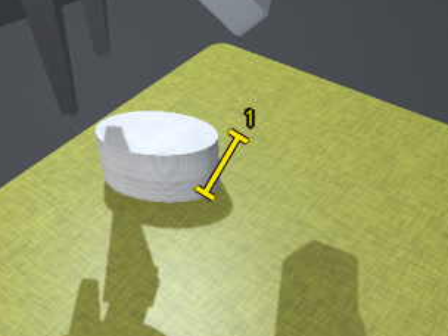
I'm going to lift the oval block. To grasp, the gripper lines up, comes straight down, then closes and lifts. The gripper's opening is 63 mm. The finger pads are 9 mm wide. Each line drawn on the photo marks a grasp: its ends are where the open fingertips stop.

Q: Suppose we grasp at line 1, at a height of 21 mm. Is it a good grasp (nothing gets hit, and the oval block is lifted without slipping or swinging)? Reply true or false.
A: false
